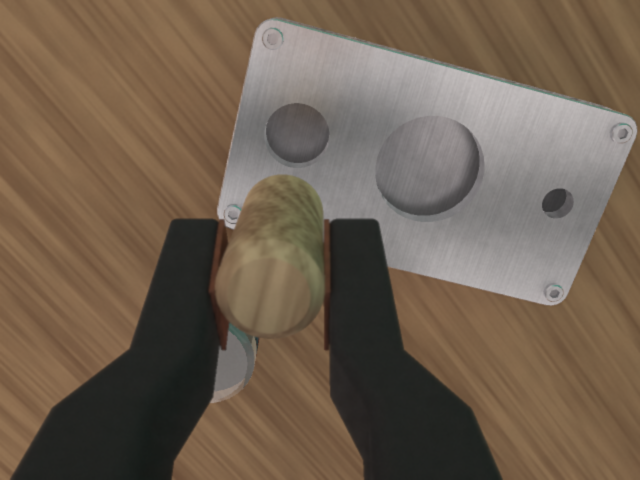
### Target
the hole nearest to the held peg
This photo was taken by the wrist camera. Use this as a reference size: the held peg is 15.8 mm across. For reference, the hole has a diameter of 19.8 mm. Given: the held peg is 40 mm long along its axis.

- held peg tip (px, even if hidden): (283,210)
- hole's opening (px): (296,136)
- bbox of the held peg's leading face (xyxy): [254, 181, 312, 237]
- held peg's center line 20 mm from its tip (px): (277,246)
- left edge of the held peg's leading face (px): (254,210)
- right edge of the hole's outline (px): (329,136)
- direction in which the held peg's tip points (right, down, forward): [0.00, -0.35, 0.94]
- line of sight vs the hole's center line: 11.4°
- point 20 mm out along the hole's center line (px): (294,150)
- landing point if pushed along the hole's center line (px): (296,139)
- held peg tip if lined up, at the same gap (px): (284,206)

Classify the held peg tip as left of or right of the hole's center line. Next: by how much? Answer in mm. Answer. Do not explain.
0 mm

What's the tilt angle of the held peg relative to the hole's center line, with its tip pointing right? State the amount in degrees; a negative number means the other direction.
-0.1

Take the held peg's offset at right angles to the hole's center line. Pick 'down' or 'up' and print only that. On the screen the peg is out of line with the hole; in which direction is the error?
down

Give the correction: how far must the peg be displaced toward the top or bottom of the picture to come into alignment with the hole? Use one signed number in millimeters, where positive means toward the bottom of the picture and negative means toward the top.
-1 mm
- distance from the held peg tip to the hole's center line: 1 mm
